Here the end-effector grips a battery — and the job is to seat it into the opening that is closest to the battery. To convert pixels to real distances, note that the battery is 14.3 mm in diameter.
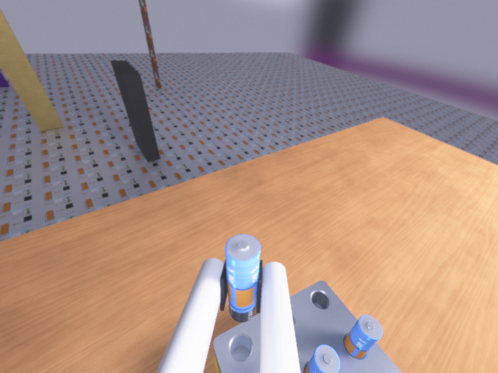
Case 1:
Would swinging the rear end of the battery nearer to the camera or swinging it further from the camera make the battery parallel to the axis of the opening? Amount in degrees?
0°

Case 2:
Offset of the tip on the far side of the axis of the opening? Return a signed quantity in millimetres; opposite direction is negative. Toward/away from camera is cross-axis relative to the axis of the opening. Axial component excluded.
-1.6

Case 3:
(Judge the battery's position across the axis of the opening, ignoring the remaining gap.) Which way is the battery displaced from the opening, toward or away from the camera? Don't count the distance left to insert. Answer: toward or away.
toward
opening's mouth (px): (241, 346)
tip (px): (242, 308)
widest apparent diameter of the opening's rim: 25 px
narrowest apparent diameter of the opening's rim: 21 px
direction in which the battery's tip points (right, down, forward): [-0.04, 0.82, 0.57]
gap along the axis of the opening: 57.5 mm
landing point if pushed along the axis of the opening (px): (242, 349)
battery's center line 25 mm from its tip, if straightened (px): (242, 282)
